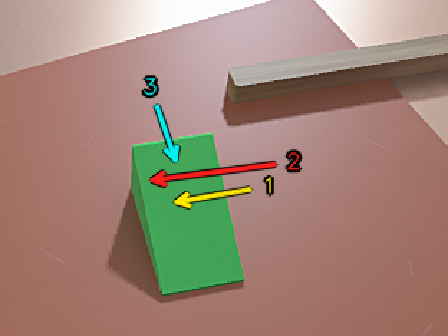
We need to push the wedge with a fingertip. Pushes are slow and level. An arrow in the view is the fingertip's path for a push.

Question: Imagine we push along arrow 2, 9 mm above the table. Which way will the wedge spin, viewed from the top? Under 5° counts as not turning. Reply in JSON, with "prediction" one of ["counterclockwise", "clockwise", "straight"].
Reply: {"prediction": "counterclockwise"}

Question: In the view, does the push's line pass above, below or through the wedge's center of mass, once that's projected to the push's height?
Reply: Above it

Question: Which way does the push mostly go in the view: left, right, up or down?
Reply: left

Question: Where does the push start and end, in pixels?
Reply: From (274, 164) to (152, 180)
